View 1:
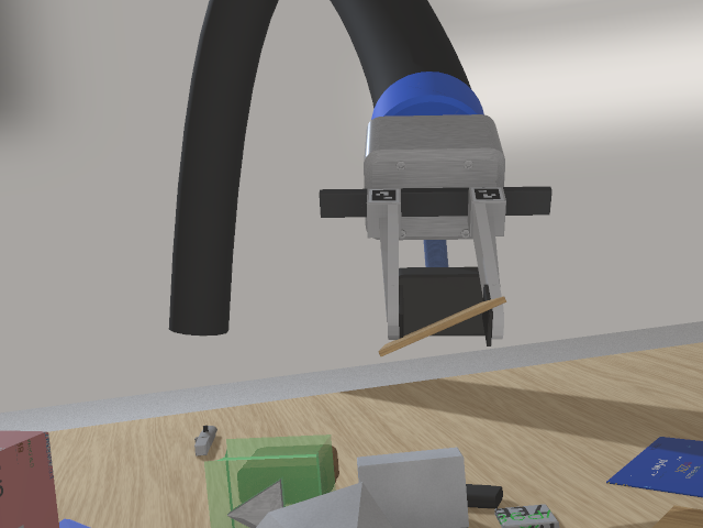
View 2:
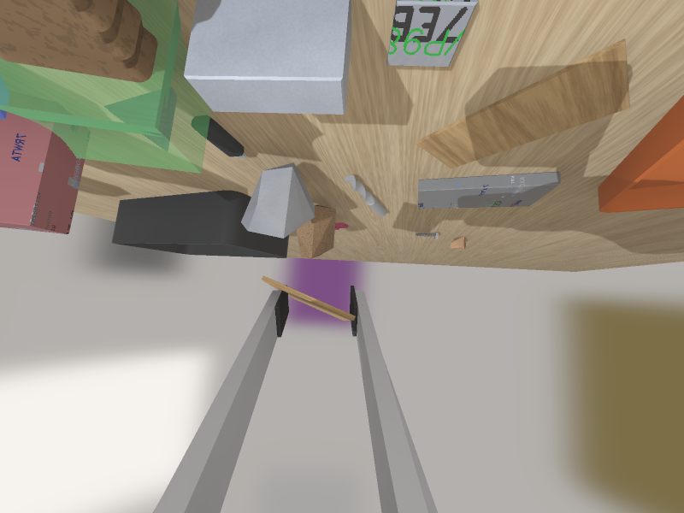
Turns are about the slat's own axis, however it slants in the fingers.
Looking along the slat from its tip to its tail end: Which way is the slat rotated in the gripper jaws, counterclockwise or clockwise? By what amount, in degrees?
Counterclockwise, 23 degrees
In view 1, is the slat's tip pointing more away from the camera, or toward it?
Toward
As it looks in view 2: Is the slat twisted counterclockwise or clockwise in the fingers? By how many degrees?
Clockwise, 23 degrees
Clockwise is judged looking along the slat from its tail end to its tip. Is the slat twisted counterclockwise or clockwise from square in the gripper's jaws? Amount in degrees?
Clockwise, 23 degrees
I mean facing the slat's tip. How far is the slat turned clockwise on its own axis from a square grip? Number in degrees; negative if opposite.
-23
